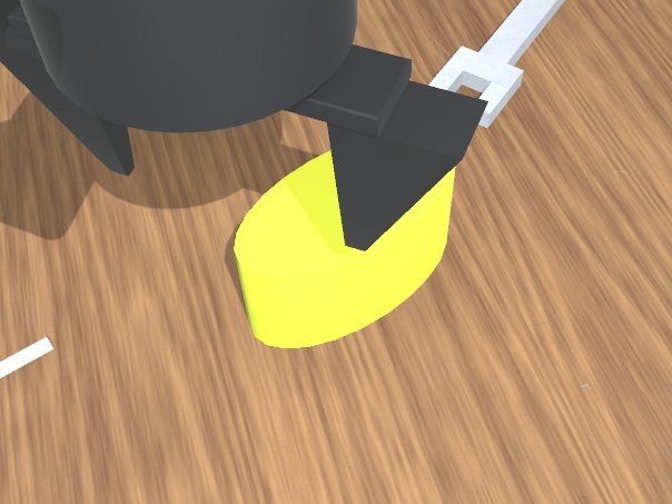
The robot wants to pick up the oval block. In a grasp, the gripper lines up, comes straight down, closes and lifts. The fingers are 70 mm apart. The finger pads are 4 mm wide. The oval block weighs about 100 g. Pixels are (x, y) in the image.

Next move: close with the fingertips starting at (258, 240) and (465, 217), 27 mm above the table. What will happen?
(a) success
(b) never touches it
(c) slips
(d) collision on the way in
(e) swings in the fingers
d
